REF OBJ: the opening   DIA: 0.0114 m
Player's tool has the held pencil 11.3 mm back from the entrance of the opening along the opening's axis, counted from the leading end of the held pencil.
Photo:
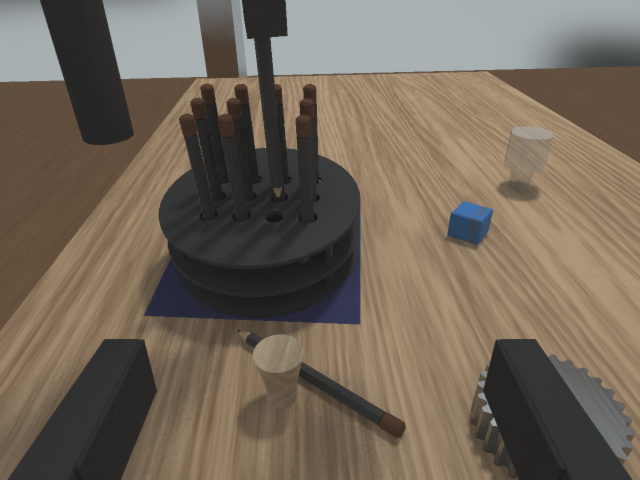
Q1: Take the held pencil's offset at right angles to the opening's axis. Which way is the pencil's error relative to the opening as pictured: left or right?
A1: Right

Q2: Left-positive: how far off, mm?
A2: -3.3 mm

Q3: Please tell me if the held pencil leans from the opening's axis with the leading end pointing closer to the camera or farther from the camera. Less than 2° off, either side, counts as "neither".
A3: neither

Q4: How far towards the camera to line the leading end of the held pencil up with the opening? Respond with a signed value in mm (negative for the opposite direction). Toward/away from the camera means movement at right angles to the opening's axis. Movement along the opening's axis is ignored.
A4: 1.1
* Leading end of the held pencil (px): [278, 199]
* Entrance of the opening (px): [274, 216]
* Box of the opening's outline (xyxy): [264, 210, 284, 222]
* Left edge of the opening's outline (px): [264, 217]
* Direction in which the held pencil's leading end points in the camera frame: [0.02, 0.76, 0.65]
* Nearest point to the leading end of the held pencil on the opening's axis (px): [272, 201]
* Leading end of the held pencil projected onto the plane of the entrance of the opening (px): [280, 215]
